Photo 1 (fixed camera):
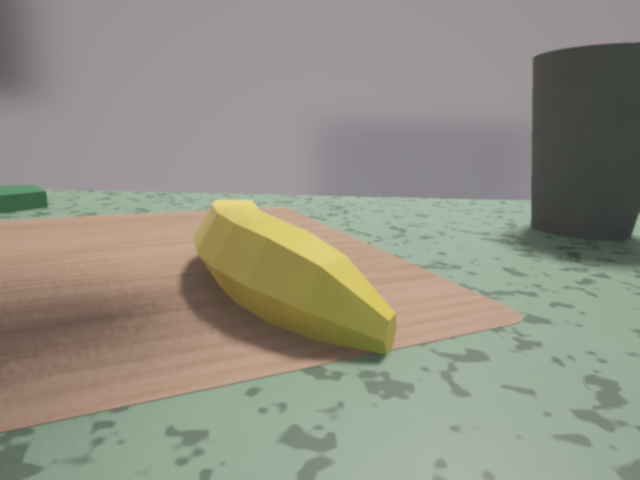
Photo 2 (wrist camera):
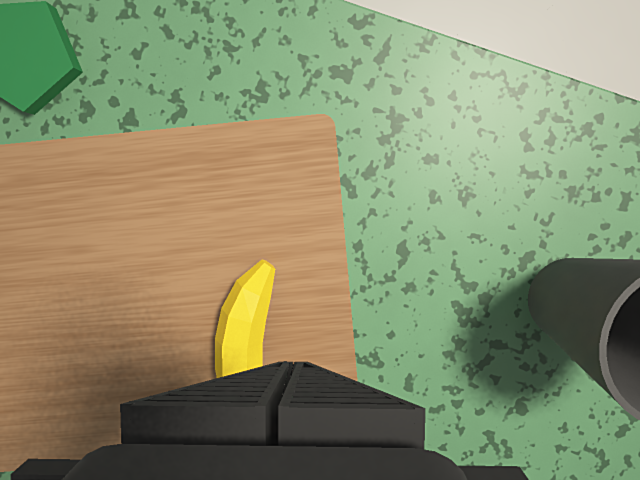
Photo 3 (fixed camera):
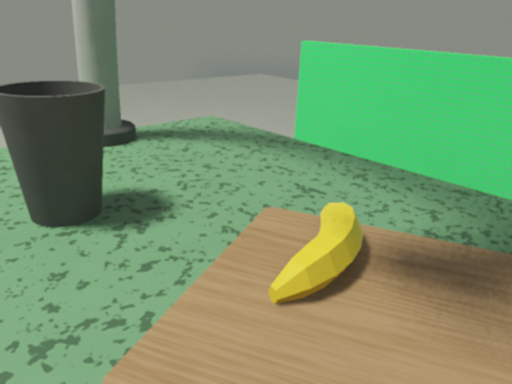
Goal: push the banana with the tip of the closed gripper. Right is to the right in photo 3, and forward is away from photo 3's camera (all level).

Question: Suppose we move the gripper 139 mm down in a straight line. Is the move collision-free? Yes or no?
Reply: Yes
